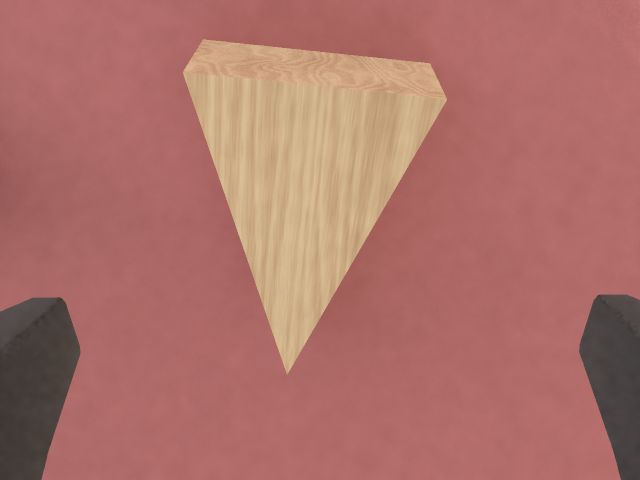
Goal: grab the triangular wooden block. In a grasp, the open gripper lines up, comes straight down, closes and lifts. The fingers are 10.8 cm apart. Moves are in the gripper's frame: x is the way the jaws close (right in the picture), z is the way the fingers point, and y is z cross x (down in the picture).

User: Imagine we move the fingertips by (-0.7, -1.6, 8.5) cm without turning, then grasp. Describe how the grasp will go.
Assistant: It's held firmly, and lifts cleanly.

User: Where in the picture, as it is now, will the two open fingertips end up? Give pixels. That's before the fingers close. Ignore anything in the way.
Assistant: (133, 104) and (477, 100)

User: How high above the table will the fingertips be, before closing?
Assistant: 1.5 cm

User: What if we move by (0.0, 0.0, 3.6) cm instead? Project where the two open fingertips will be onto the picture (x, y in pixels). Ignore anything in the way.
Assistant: (121, 231) and (535, 228)

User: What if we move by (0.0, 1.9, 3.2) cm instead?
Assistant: (131, 295) and (526, 293)
